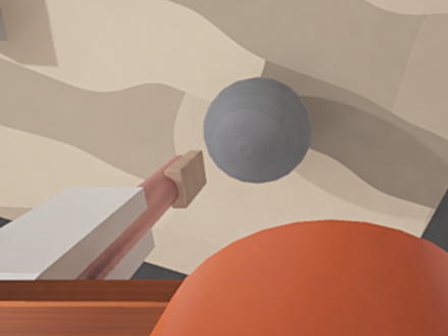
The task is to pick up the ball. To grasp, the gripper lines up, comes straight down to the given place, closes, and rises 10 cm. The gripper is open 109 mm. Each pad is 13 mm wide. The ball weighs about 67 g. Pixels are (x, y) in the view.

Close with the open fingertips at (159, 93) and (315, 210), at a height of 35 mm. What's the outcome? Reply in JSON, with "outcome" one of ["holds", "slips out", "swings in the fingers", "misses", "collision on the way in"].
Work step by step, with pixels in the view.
Way in: clear.
The fingers overlap it by 23 mm from their tips.
Width at the pads: 54 mm
Once gripped, the pads press on it about 20° from head-on.
Weight: about 67 g
Center of mass: (259, 130), 16 mm horizontally from the middle of where it's gripped
The pads can hold that.
Answer: {"outcome": "holds"}
